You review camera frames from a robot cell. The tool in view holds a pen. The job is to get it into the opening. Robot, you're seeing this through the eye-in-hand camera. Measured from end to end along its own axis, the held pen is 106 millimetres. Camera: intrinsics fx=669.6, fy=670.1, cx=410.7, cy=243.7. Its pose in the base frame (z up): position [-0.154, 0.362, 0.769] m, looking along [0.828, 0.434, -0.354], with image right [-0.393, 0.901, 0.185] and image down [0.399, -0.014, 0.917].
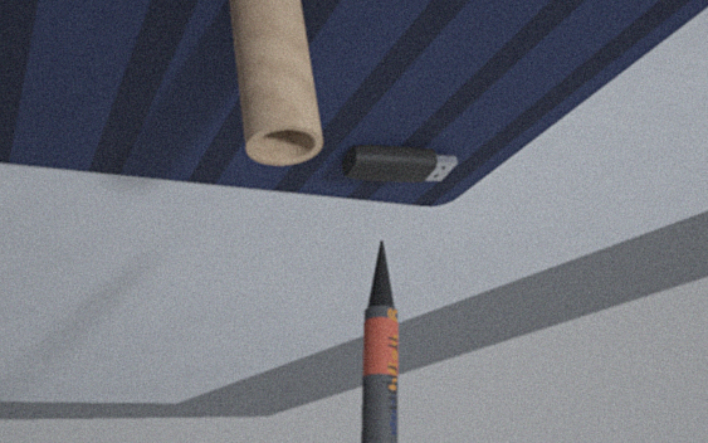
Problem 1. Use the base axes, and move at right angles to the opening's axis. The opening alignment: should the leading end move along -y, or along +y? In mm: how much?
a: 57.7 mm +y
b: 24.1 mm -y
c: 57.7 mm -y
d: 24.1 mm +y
b
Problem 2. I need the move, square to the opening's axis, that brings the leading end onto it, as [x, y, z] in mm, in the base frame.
[-10.0, -24.1, 0.0]
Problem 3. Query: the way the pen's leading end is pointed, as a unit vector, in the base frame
[-0.01, 0.19, -0.98]
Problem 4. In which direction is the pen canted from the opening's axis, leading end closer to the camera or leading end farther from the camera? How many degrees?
Farther, 4 degrees
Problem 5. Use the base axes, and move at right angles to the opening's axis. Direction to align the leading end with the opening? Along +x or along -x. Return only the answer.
-x
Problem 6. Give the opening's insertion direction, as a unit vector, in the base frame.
[0.00, 0.00, -1.00]
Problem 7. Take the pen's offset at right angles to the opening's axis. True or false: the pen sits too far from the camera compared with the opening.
True
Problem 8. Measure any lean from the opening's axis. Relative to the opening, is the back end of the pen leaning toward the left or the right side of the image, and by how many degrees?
Toward the left side, 10 degrees
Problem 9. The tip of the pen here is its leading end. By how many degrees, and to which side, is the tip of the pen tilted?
10° to the right
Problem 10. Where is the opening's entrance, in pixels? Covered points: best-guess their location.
(284, 146)
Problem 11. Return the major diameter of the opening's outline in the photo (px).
60 px
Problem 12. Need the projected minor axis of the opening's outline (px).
30 px
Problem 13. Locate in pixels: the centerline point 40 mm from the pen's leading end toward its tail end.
(379, 406)
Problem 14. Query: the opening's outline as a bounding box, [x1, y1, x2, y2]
[254, 130, 314, 161]
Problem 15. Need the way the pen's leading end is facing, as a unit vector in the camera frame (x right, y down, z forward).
[-0.01, -0.91, 0.42]
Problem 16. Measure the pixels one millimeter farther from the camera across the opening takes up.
2.3
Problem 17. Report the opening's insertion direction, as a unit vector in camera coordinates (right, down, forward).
[-0.19, -0.92, 0.35]
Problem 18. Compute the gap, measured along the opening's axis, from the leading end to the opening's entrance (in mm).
19.3 mm
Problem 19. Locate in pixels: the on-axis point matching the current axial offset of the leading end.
(295, 223)
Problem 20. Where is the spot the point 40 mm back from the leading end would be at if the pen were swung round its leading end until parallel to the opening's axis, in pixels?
(412, 405)
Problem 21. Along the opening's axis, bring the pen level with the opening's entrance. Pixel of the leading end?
(368, 171)
